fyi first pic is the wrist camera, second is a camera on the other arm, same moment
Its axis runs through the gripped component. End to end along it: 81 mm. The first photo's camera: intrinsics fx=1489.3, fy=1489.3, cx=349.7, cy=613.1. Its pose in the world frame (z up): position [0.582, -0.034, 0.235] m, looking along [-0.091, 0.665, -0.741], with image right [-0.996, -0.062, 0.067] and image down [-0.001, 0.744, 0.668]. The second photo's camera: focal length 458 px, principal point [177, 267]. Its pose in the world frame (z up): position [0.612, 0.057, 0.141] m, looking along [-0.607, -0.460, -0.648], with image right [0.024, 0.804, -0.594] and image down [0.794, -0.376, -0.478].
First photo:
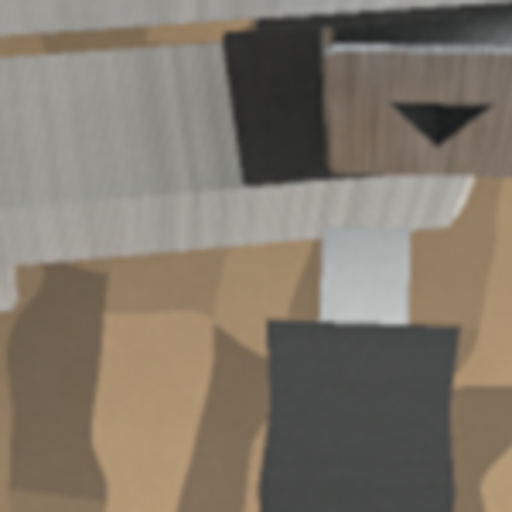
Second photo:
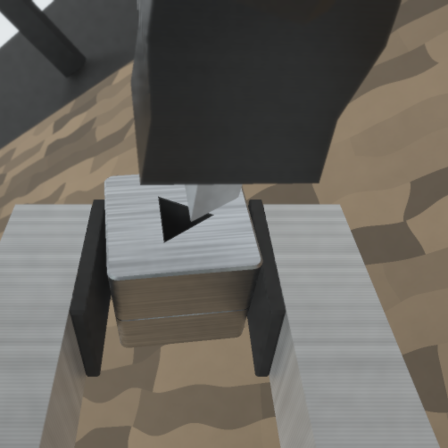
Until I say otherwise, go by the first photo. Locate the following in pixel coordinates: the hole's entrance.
[440, 119]
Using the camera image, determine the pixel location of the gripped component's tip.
[367, 236]
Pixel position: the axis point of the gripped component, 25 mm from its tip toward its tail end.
[357, 487]
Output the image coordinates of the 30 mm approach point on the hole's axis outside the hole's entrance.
[437, 412]
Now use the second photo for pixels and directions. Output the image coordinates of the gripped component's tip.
[203, 199]
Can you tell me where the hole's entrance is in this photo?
[178, 217]
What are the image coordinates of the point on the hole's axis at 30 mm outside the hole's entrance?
[184, 38]
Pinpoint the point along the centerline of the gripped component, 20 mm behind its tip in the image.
[232, 63]
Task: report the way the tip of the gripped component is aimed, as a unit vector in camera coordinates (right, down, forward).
[-0.10, 0.57, 0.82]
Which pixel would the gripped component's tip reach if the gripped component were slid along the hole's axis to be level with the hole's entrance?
[199, 249]
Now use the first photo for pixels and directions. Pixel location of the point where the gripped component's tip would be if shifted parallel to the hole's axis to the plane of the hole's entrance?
[368, 130]
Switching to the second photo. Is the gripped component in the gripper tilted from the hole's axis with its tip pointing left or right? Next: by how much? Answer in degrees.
left, 4.6°
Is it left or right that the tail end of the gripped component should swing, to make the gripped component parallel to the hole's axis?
left
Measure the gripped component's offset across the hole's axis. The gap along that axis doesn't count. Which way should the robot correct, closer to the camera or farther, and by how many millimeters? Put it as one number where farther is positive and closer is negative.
+6.4 mm
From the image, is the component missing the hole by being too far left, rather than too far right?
No
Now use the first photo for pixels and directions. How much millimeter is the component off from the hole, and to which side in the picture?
7.0 mm to the left
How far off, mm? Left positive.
7.0 mm
